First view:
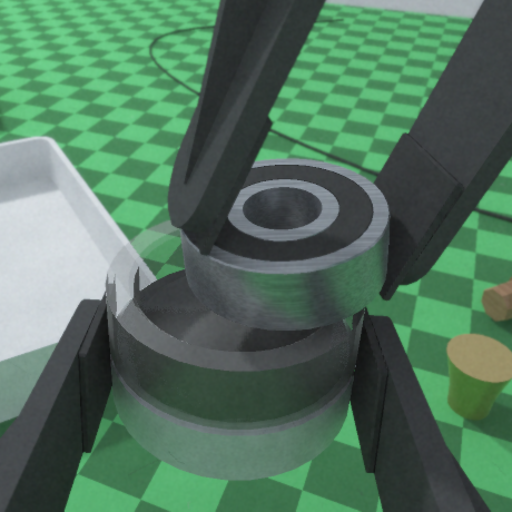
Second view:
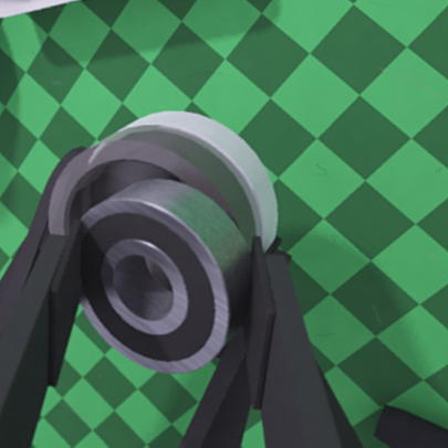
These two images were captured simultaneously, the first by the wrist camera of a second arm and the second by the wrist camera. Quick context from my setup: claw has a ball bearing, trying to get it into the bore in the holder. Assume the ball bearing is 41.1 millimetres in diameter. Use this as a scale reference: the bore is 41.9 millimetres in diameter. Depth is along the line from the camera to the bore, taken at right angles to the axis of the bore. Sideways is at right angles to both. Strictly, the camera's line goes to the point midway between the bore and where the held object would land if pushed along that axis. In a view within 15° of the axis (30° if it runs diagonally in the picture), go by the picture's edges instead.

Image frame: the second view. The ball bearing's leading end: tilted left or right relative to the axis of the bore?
Right
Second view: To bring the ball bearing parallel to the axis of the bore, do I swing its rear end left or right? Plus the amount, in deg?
Right, 5 deg
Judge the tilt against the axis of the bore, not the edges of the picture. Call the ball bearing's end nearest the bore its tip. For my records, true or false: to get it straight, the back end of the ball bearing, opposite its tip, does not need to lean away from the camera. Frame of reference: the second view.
True
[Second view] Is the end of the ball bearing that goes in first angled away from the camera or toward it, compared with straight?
toward
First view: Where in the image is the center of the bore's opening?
[234, 277]
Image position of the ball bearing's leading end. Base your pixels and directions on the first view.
[284, 260]
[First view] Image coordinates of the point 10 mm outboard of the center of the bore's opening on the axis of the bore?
[236, 236]
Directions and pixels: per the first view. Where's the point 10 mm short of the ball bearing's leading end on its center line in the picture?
[282, 220]
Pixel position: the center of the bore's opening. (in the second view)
[139, 244]
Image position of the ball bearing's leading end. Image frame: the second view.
[172, 262]
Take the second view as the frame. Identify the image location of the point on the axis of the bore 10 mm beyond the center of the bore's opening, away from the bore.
[120, 262]
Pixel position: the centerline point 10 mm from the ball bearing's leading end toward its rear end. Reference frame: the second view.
[150, 281]
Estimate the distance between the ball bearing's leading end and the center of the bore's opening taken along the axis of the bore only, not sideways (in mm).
3.1 mm
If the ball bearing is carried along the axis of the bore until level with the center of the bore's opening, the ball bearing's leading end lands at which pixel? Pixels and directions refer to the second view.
[178, 256]
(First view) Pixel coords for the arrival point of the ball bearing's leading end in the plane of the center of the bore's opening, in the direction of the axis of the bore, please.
[283, 273]
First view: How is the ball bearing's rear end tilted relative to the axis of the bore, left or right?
Left
